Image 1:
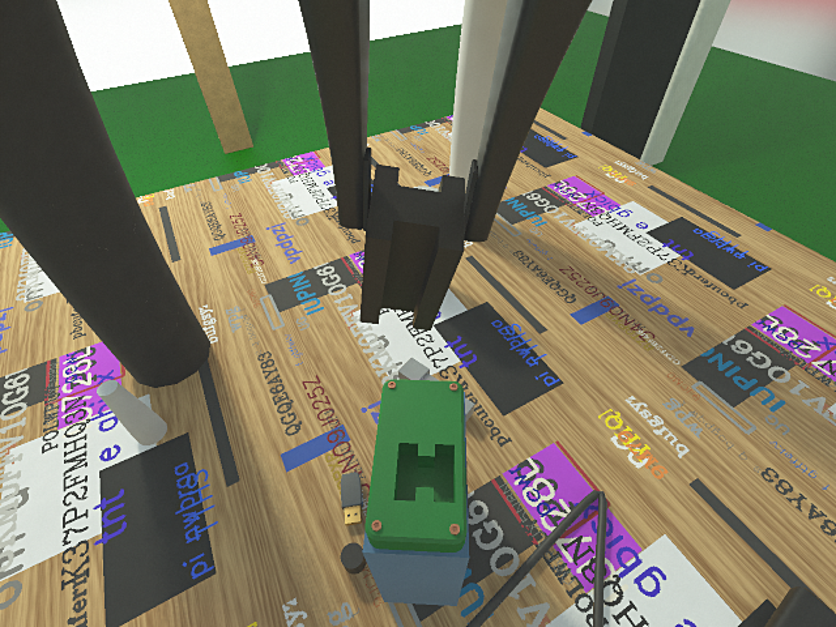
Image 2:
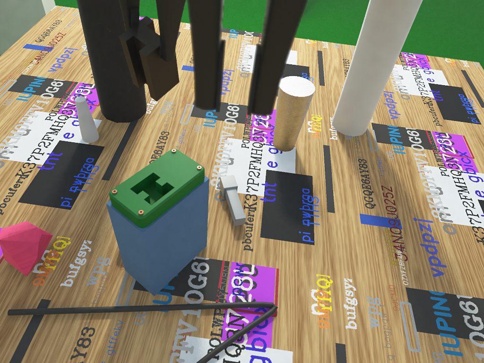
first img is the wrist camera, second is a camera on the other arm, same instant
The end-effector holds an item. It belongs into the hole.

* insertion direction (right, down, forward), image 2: [-0.08, 0.67, 0.73]
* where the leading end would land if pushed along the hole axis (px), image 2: [164, 168]
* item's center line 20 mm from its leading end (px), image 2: [152, 65]
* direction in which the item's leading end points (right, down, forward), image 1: [-0.15, 0.45, 0.88]
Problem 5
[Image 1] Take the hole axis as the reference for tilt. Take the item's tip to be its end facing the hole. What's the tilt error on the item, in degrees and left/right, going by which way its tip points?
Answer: 8.9° left
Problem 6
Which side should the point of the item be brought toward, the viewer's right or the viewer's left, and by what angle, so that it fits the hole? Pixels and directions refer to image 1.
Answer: The viewer's right, 8.9°
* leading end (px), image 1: [398, 295]
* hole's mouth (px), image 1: [425, 471]
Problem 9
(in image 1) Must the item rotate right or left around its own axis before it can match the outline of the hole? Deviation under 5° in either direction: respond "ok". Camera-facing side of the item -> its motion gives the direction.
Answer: ok
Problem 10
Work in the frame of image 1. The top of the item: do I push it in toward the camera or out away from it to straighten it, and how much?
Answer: Out away from the camera, 16.2 degrees
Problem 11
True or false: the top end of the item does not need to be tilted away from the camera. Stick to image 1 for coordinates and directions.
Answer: False
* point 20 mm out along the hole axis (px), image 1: [425, 453]
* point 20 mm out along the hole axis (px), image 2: [150, 173]
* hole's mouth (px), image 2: [152, 188]
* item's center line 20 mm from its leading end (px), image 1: [405, 264]
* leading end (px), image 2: [156, 82]
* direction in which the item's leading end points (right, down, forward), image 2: [-0.06, 0.41, 0.91]
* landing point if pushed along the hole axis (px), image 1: [408, 424]
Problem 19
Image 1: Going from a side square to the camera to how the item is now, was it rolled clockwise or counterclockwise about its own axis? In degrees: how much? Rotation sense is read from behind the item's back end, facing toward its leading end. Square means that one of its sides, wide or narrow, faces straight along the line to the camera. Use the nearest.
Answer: 6.0° counterclockwise
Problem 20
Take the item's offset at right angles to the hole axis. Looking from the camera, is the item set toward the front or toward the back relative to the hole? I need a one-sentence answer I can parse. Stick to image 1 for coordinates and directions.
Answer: It is set toward the back.
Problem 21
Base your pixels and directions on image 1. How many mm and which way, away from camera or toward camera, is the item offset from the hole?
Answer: 25 mm away from the camera.
